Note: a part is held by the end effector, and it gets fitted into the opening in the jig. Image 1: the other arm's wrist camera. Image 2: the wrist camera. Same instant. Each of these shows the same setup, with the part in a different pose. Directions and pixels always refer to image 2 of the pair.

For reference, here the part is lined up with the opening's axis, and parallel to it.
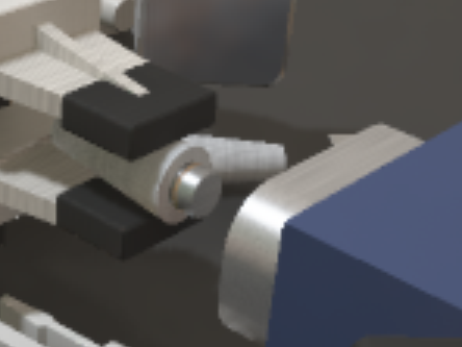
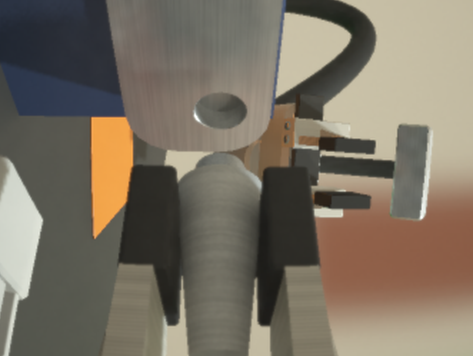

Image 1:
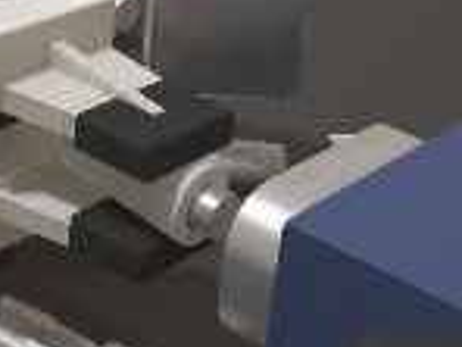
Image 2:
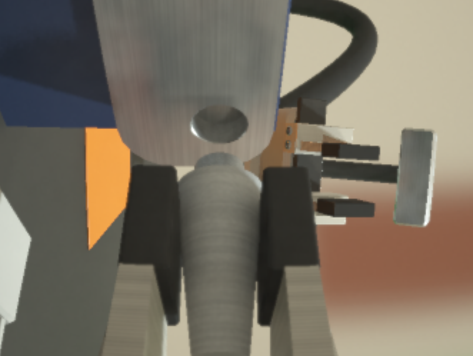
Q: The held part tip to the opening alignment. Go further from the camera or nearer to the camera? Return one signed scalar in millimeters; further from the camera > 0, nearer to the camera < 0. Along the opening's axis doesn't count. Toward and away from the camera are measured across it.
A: -3.8
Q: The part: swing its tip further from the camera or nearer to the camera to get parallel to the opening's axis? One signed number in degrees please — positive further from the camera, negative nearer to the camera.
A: +2
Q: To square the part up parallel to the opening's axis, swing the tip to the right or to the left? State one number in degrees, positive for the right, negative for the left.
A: +1
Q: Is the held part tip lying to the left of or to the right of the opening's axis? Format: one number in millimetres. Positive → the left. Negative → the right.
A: 0.0
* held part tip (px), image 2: (219, 166)
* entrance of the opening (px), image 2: (219, 125)
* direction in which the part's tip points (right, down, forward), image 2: [-0.01, -0.73, 0.68]
